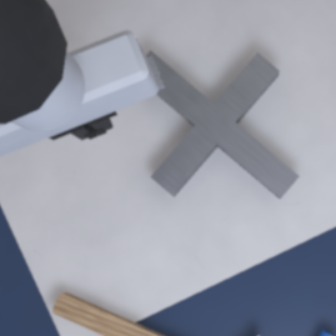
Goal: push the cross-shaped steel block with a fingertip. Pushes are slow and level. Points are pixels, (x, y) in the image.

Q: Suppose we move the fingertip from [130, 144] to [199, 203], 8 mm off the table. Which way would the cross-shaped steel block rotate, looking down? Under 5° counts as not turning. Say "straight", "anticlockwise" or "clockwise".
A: anticlockwise
